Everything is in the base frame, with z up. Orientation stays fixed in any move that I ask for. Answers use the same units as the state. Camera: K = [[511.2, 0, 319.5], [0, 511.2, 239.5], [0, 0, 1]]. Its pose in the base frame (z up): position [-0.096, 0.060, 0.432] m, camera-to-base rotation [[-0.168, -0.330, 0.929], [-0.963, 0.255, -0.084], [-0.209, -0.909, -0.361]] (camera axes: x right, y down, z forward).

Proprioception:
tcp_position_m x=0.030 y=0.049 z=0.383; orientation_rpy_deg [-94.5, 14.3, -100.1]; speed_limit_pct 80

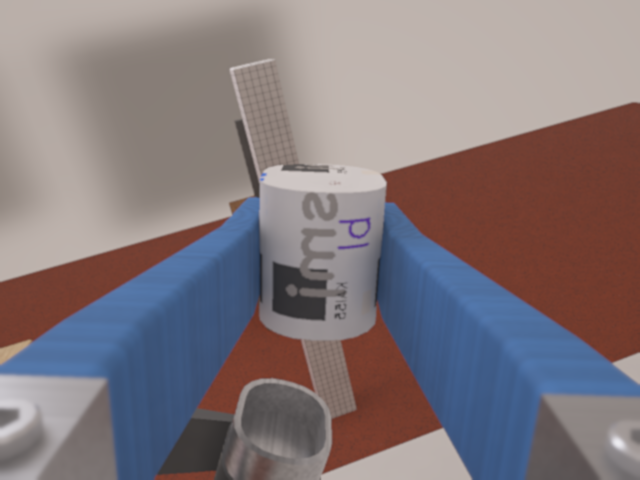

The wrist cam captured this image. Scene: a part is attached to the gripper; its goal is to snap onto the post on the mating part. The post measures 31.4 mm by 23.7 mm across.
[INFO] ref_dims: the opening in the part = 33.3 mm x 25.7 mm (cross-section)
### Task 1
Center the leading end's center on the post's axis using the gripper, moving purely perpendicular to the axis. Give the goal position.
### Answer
x=0.020 y=0.051 z=0.384
